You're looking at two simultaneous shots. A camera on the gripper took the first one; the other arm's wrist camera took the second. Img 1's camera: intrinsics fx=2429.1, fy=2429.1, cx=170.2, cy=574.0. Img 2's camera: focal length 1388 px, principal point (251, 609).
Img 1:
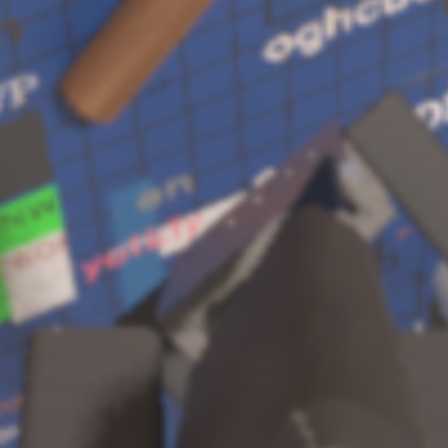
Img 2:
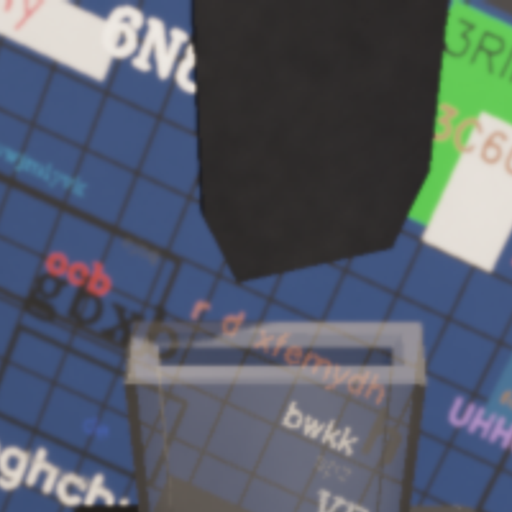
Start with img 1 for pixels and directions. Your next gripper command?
Turn the gripped item 19 degrees clockwise, as seen from its rear end. Shift the gripped item 5 mm down in the image. Then guide it straight in.
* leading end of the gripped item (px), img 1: (279, 231)
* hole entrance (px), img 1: (274, 268)
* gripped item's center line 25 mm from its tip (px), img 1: (279, 262)
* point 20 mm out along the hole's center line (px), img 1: (274, 295)
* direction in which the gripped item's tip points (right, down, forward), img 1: [0.04, -0.26, 0.96]
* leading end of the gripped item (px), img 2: (314, 264)
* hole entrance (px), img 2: (275, 349)
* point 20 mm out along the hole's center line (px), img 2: (276, 169)
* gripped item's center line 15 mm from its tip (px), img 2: (319, 120)
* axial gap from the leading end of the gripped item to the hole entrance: 7 mm
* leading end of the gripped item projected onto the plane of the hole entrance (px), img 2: (312, 323)
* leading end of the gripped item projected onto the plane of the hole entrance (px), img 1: (279, 223)

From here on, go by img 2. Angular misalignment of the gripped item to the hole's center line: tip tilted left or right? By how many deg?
0 degrees
